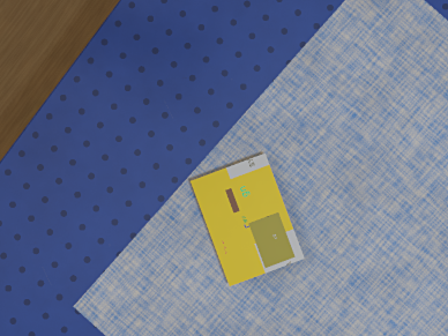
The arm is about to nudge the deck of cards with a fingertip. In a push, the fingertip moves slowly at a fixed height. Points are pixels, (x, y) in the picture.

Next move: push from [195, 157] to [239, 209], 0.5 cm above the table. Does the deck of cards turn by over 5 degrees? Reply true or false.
false
